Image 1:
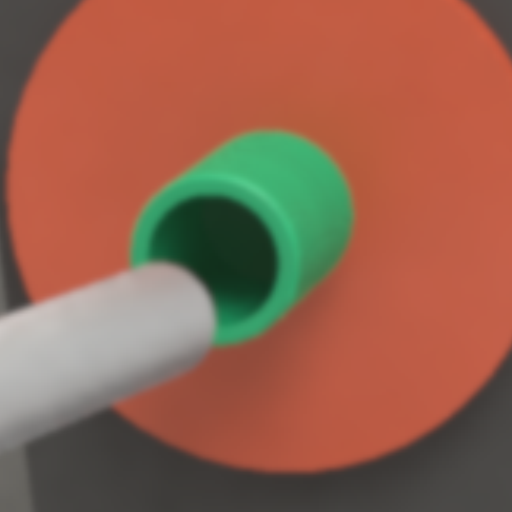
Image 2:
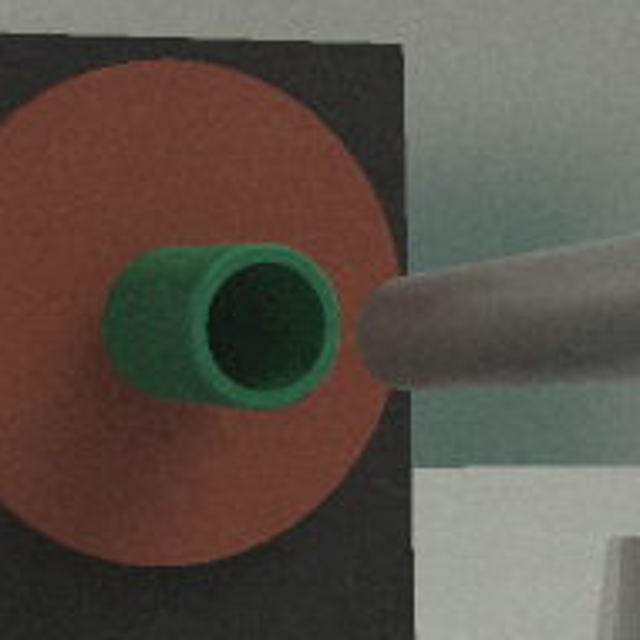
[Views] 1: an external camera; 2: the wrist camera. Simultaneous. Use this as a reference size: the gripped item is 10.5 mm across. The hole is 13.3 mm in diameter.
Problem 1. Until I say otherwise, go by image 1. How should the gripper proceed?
Tilt the gripped item's rear end 8° to the right and 3° toward the bottom of the picture, pivoting on its tip. Move the gripped item 2.0 mm to the left. Then slide it straight in.
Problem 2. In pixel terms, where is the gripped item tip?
(161, 320)
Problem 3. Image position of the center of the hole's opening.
(213, 260)
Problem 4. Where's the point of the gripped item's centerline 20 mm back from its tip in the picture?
(74, 355)
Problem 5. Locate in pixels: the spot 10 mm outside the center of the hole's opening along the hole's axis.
(188, 281)
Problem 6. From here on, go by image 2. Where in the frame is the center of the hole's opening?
(266, 327)
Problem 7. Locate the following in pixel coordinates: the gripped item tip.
(410, 333)
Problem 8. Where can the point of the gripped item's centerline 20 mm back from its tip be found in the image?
(489, 324)
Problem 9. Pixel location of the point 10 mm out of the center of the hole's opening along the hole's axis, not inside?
(307, 328)
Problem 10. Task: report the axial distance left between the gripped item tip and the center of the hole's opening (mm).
28.1
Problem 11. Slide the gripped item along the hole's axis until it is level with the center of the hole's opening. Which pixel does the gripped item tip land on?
(284, 328)
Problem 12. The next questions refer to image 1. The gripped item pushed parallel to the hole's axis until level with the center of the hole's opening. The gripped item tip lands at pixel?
(233, 260)
